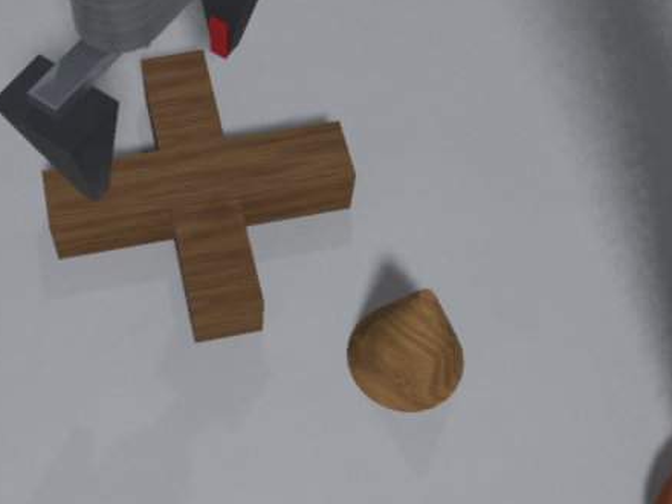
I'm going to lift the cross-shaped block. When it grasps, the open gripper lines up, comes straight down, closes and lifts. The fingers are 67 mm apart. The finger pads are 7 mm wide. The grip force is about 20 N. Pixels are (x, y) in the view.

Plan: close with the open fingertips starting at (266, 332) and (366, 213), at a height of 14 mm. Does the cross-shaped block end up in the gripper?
No
